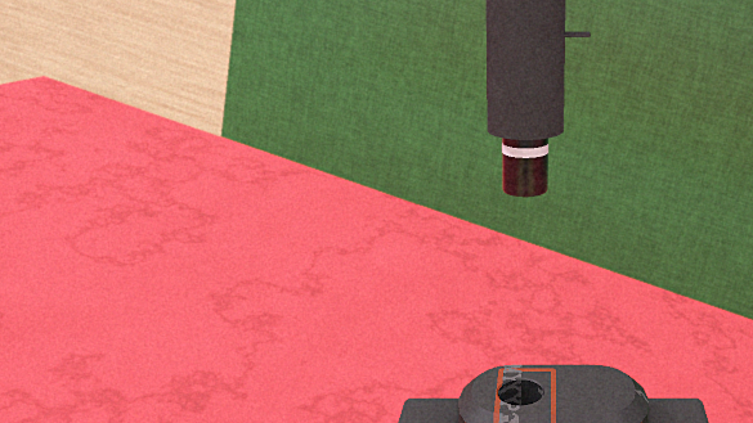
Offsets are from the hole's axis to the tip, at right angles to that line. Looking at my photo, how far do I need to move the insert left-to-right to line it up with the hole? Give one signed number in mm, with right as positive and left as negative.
-1.0 mm
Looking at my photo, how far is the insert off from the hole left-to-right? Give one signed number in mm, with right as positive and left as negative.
+1.0 mm
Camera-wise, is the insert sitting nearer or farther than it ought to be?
farther
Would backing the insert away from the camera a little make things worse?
Yes
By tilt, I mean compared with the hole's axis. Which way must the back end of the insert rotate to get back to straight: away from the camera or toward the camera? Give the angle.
Toward the camera, 3°
